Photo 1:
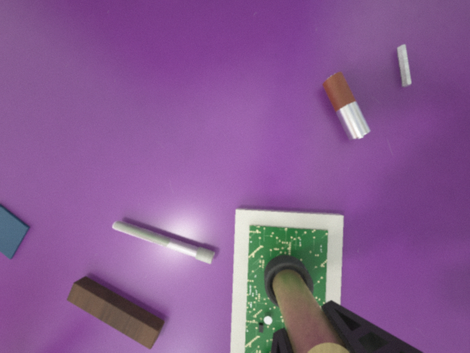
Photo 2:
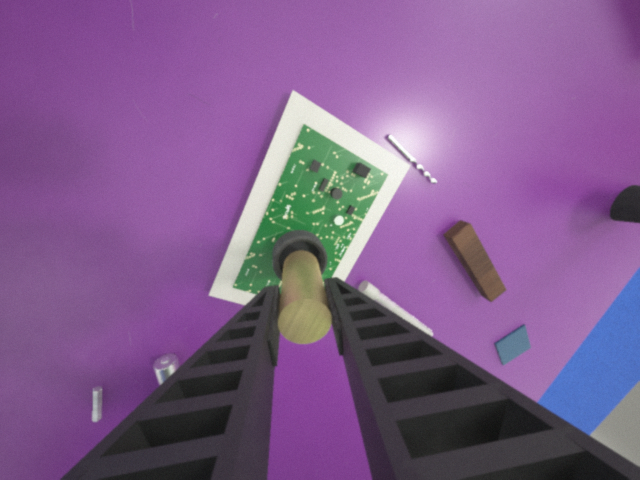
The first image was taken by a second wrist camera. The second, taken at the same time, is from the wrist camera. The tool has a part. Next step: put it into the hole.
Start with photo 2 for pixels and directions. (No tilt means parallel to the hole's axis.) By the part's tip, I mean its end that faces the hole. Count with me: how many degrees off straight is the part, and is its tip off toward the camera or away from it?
4 degrees, away from the camera.
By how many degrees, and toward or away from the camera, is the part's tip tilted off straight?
4 degrees, away from the camera.
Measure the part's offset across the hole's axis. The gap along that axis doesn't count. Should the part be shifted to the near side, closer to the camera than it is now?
Yes
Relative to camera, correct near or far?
Near
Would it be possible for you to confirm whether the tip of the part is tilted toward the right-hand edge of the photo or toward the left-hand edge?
It is tilted toward the right-hand edge.
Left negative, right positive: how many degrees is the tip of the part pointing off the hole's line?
5°
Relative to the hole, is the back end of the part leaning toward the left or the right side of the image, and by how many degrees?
Toward the left side, 5 degrees
